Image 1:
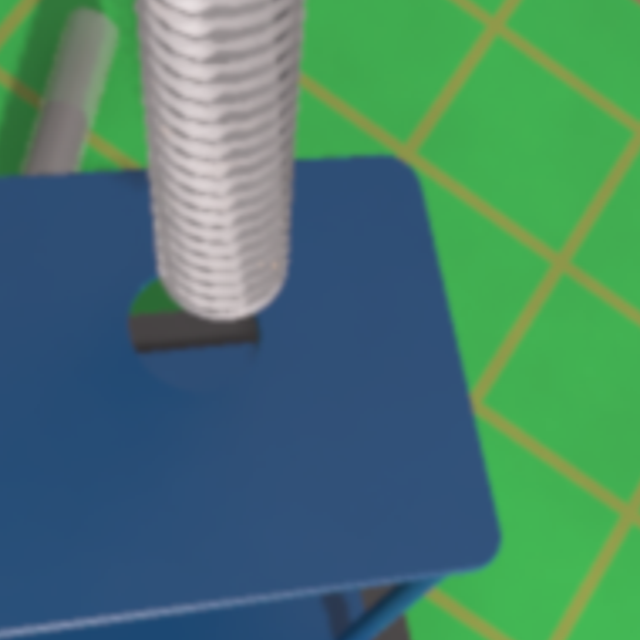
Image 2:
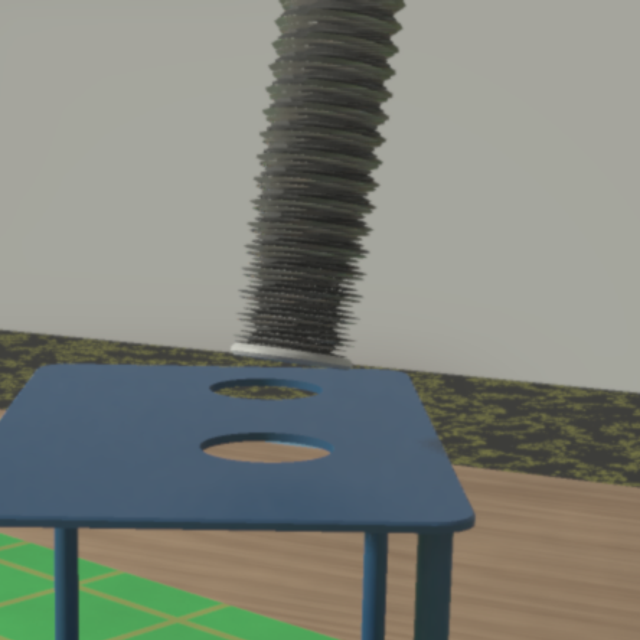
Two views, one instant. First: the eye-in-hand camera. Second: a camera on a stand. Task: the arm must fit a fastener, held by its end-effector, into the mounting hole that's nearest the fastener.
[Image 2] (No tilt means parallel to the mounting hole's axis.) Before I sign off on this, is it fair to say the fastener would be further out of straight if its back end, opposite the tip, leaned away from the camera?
Yes
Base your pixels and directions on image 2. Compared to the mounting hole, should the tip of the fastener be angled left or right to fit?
Right.
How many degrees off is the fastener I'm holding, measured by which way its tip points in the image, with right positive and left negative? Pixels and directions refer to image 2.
-7°
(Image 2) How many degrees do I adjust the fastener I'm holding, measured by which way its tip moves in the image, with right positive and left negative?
7°
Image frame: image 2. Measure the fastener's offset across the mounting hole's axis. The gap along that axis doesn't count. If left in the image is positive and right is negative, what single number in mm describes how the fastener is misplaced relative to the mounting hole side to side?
-3.6 mm
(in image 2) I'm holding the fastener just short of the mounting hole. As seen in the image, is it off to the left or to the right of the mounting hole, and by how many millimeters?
To the right, 3.6 mm
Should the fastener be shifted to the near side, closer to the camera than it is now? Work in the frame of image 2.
No
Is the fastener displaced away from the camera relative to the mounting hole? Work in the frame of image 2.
No
